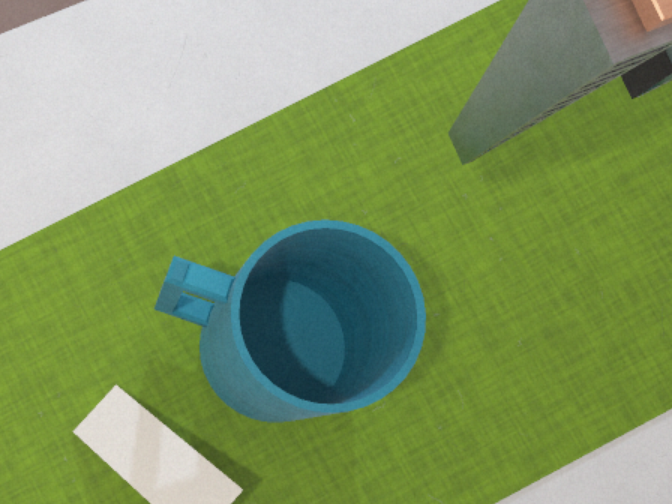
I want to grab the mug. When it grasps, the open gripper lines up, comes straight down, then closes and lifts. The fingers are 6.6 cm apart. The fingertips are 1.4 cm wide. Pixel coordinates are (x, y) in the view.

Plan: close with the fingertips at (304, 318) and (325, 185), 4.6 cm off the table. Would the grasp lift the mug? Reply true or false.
true
